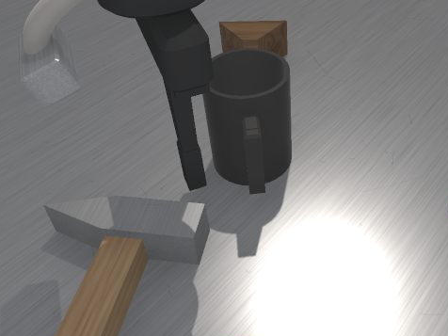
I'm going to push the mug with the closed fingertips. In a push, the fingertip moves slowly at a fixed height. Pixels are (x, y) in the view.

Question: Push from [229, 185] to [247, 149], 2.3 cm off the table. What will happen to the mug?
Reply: It slides along with almost no turn.

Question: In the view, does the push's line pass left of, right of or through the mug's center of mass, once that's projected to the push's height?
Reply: Through it

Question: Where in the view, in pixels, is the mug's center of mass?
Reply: [249, 127]

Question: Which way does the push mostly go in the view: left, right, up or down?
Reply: up
